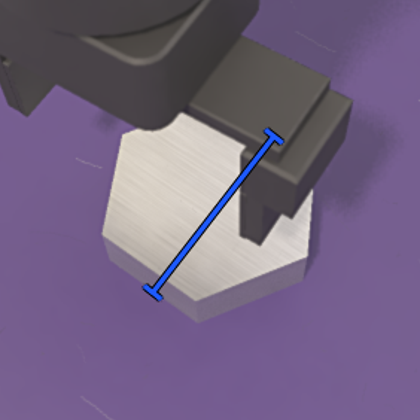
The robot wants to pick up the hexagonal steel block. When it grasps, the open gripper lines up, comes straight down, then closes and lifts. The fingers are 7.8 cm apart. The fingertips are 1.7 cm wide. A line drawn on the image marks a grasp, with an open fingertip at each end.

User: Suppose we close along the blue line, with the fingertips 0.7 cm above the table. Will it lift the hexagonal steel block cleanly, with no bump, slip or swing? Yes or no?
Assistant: Yes
